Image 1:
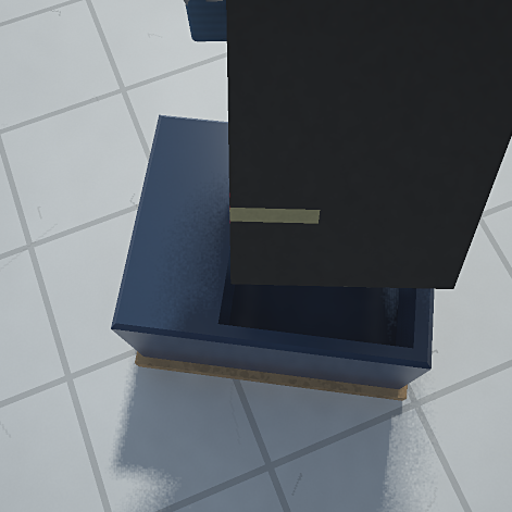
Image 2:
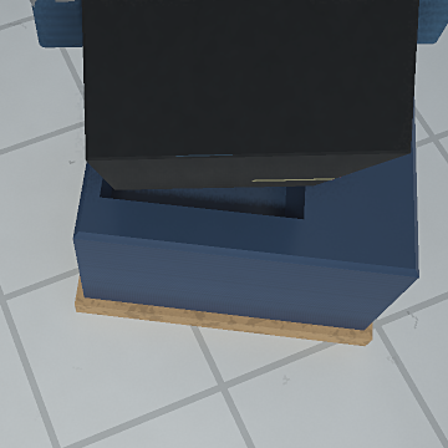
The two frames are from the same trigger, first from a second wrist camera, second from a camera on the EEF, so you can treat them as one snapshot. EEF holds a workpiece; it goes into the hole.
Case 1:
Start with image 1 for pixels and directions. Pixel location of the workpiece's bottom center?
[332, 221]
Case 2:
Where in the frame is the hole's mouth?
[324, 245]
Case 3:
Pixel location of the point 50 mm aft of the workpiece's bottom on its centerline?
[361, 25]
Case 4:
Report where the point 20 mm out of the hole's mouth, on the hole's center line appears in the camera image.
[330, 216]
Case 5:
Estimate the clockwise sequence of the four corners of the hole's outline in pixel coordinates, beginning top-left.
[245, 155], [422, 174], [413, 348], [218, 324]
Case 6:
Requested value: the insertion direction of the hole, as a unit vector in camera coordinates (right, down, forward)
[0.02, 0.31, 0.95]
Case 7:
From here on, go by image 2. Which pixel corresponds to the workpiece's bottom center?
[213, 84]
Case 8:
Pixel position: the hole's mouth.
[209, 123]
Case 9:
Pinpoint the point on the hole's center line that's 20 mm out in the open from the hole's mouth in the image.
[218, 72]
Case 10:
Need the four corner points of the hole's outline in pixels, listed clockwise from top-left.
[125, 38], [310, 55], [304, 219], [99, 197]
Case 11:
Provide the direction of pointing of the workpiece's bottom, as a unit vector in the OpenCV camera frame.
[0.06, -0.16, 0.99]
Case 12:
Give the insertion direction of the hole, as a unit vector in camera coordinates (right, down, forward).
[0.01, 0.33, 0.94]
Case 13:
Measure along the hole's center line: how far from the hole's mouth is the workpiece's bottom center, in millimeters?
16.2 mm
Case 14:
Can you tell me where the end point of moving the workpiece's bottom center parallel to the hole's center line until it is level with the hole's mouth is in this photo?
[206, 124]
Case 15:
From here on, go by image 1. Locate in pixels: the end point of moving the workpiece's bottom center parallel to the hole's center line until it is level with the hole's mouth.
[327, 244]
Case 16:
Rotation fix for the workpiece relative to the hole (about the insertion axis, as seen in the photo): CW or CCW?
CW
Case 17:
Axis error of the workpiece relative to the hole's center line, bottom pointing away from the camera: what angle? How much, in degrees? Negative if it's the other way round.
-28
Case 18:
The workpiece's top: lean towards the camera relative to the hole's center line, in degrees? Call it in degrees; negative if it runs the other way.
-28
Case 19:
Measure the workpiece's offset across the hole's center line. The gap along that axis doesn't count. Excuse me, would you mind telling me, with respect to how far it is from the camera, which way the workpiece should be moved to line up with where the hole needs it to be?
Nearer the camera
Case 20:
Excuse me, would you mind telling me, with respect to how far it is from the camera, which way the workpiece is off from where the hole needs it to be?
Too far from the camera
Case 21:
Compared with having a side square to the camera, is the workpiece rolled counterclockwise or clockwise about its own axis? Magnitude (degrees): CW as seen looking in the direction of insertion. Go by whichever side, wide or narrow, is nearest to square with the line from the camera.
counterclockwise, 10°
